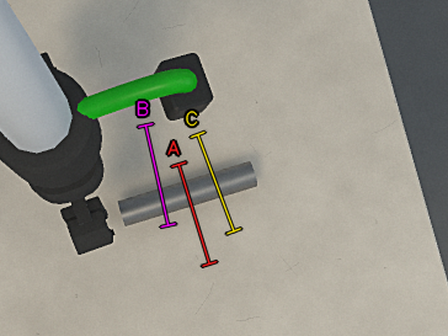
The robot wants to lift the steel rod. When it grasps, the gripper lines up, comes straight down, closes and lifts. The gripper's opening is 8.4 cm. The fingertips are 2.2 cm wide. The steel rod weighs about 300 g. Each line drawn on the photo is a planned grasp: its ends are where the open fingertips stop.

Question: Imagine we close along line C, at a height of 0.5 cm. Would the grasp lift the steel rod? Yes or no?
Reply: Yes
